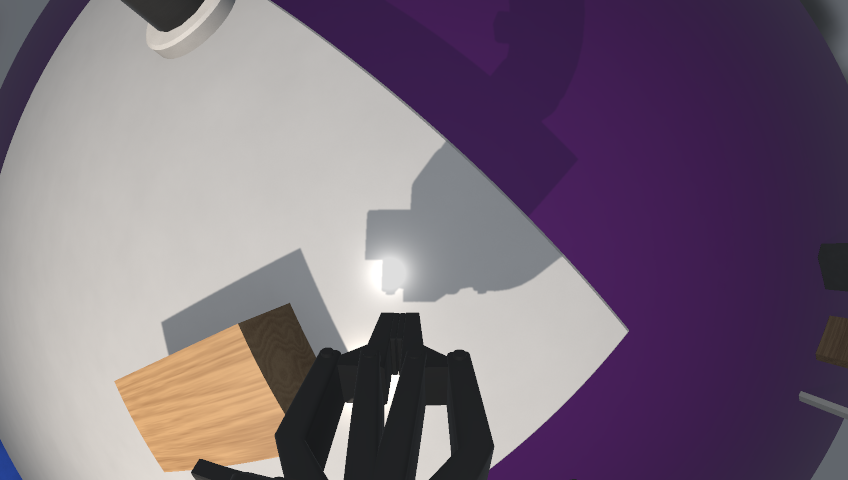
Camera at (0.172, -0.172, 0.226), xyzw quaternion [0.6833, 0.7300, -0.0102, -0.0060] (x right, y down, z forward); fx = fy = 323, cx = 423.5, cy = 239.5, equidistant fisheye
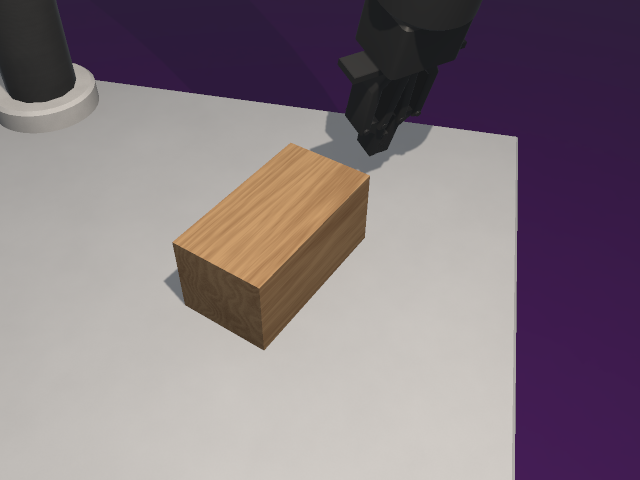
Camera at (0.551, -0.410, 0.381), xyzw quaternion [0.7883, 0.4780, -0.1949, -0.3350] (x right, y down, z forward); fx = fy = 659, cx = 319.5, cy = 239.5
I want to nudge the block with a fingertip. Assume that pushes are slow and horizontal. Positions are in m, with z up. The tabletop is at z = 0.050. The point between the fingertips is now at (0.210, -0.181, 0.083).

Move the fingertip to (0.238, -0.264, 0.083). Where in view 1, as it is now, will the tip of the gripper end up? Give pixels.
(240, 361)

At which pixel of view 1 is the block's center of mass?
(217, 395)

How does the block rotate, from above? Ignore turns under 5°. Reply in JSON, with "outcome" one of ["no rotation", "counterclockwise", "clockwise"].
{"outcome": "counterclockwise"}

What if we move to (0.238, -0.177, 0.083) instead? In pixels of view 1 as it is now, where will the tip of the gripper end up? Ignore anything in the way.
(406, 385)

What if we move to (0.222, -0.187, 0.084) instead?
(384, 353)
